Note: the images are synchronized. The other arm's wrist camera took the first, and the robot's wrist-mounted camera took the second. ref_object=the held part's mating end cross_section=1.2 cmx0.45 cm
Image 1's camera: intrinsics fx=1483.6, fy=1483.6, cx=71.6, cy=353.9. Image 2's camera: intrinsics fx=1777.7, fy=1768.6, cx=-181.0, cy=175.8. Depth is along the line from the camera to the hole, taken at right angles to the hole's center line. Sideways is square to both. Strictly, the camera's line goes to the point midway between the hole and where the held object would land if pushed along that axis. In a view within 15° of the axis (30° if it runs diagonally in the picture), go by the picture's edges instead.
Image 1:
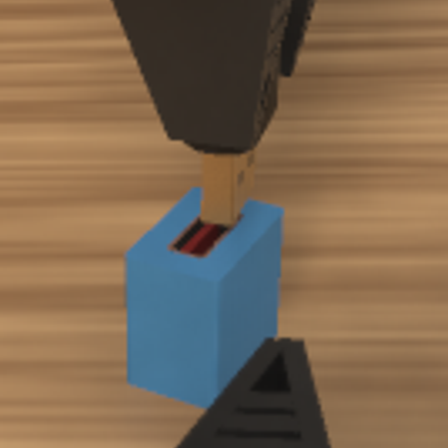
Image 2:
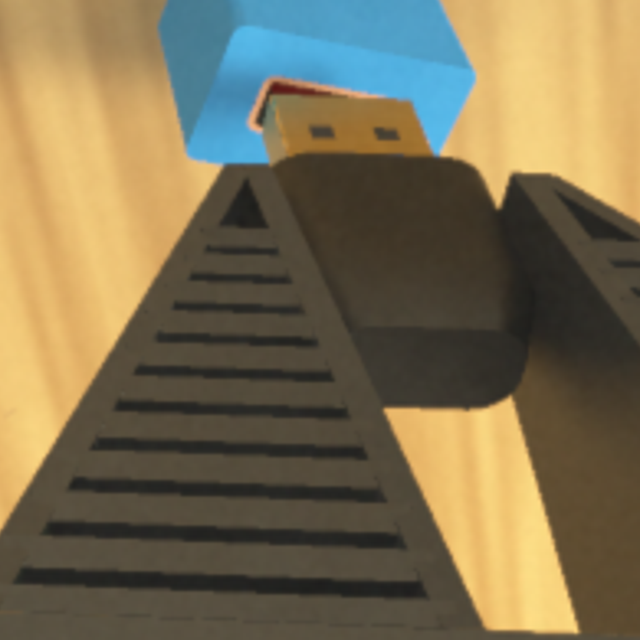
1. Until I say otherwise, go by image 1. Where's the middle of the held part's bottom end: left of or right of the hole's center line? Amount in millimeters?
right, 3 mm

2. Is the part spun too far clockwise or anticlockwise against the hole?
anticlockwise
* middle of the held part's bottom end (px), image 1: [228, 203]
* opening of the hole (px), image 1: [206, 231]
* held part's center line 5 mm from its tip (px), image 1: [229, 171]
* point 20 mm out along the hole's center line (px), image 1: [208, 101]
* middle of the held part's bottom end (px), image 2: [335, 117]
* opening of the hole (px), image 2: [328, 115]
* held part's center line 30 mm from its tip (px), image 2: [418, 351]
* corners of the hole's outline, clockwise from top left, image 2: [271, 80], [406, 106], [384, 150], [252, 124]
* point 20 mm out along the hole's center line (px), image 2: [378, 256]
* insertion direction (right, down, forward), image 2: [0.04, -0.59, 0.81]
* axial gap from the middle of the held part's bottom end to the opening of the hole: 4 mm
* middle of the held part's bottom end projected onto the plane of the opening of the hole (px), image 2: [325, 88]
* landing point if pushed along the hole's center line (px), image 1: [227, 231]
